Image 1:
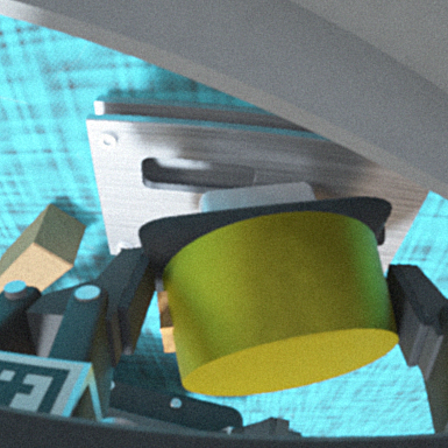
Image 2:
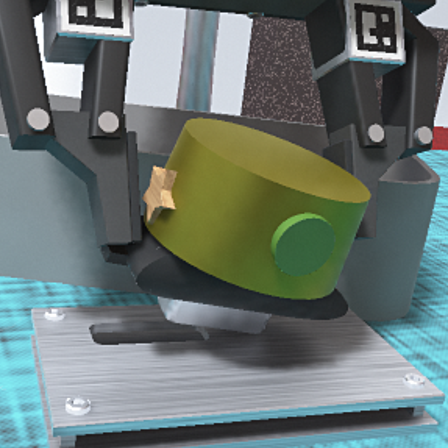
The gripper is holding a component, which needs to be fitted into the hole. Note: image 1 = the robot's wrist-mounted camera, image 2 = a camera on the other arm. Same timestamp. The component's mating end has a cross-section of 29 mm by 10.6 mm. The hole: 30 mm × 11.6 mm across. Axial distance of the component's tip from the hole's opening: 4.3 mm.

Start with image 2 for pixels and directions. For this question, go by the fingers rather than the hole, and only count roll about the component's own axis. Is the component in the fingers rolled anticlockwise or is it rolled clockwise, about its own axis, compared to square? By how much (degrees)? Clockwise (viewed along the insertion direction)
1 degree clockwise
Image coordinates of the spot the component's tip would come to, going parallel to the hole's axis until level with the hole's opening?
(208, 332)
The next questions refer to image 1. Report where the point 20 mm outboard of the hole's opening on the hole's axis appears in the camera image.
(187, 236)
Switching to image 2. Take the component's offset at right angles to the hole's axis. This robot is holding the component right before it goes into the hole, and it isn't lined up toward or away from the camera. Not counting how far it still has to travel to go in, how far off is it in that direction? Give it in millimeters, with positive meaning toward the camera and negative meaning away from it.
-3.5 mm
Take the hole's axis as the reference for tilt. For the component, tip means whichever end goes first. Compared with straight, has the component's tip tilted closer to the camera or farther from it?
Farther from the camera.
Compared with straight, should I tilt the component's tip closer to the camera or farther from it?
Closer to the camera.
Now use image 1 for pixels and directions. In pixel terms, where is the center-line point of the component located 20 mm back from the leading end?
(270, 266)
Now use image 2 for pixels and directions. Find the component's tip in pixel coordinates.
(210, 317)
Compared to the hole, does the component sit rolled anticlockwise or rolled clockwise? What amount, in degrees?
3 degrees anticlockwise
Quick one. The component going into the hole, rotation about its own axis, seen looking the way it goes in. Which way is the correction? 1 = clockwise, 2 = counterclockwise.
1
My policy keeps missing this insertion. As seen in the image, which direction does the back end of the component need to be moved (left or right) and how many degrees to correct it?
Left, 14 degrees
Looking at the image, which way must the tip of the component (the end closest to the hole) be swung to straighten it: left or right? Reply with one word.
right
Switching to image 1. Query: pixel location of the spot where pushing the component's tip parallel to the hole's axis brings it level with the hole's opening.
(255, 187)
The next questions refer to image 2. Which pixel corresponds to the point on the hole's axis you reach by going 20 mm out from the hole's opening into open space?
(156, 259)
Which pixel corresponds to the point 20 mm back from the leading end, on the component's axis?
(239, 250)
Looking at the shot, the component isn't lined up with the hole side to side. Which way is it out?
Right
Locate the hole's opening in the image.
(149, 332)
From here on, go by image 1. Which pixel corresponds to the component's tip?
(255, 198)
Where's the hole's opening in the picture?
(197, 177)
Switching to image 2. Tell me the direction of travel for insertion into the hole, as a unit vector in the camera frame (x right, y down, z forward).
[-0.10, 0.92, 0.37]
